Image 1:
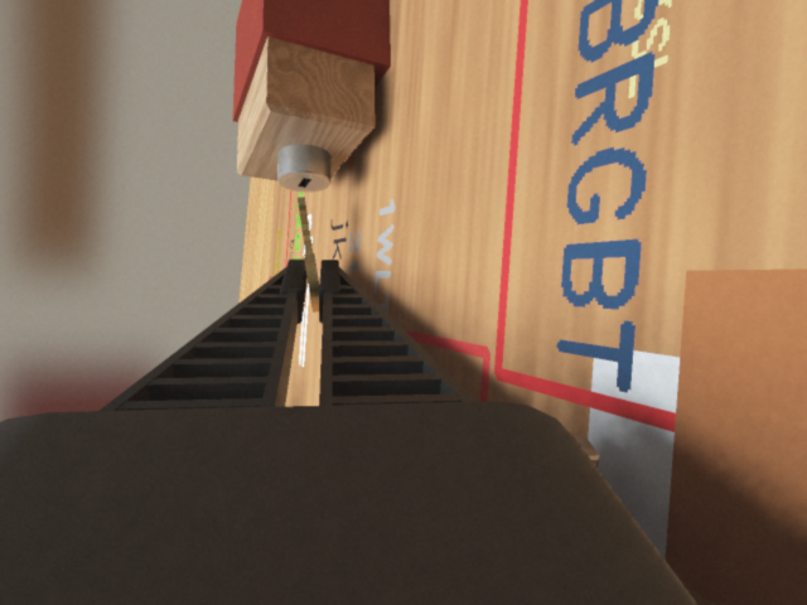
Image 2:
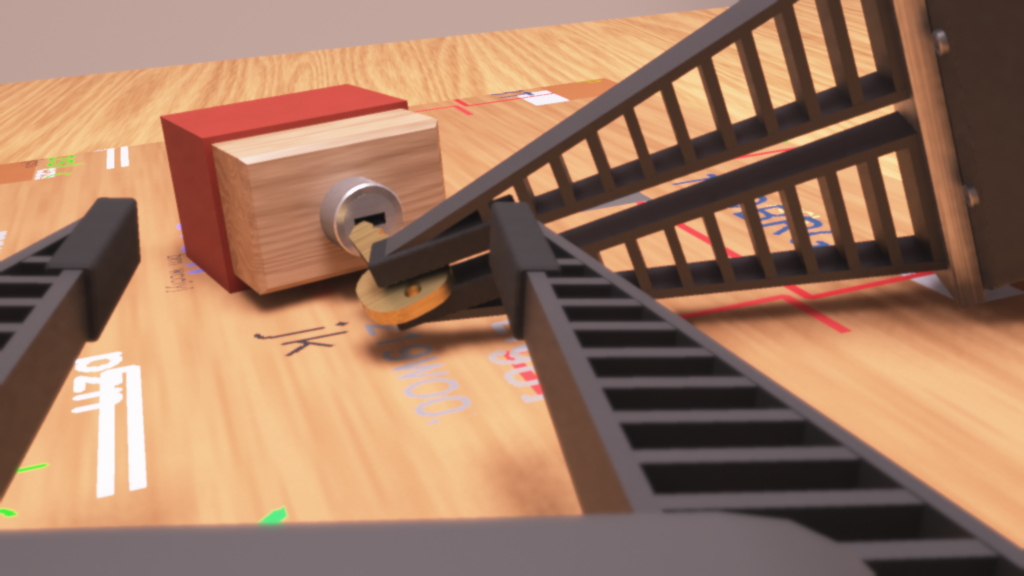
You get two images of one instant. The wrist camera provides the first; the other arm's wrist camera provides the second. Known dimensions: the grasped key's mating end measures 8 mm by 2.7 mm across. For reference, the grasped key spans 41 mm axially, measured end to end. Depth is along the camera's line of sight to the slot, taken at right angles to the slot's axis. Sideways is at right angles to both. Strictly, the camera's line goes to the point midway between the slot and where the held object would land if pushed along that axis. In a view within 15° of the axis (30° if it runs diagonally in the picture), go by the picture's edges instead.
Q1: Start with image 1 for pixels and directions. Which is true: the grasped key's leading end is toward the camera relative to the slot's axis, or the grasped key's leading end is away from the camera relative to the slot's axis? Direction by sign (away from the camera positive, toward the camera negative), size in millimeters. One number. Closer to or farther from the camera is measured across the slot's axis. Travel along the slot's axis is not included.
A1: 4
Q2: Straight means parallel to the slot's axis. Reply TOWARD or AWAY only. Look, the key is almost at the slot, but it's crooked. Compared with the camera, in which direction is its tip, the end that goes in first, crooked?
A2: TOWARD
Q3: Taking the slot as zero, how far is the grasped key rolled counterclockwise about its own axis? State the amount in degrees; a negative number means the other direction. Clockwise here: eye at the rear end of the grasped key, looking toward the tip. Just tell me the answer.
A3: 18
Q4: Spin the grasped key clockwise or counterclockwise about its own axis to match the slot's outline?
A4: clockwise
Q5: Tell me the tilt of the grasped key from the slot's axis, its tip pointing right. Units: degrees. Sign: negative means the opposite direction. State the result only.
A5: -9
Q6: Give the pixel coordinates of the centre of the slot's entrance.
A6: [304, 182]
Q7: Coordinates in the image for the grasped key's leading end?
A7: [301, 197]
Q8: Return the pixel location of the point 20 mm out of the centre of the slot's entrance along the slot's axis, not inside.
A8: [303, 237]
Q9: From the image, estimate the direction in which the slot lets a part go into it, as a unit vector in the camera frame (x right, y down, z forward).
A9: [-0.02, -0.98, 0.18]
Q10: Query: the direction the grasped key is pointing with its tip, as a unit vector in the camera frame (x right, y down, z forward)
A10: [-0.15, -0.99, 0.00]
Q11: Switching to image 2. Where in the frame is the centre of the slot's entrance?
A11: [370, 221]
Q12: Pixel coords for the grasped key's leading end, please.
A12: [361, 227]
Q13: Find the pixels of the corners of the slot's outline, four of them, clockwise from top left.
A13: [353, 218], [384, 211], [386, 223], [355, 230]
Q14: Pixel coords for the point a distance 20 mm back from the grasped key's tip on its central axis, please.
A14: [389, 263]
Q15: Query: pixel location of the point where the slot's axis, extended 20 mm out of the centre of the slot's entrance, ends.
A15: [404, 238]
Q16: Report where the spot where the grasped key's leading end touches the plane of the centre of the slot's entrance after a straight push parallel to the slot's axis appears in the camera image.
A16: [354, 224]
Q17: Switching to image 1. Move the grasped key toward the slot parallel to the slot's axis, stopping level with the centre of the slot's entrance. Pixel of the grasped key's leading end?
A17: [301, 186]
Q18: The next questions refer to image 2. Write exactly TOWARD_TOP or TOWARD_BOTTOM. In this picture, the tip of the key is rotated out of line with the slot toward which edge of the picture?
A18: TOWARD_TOP
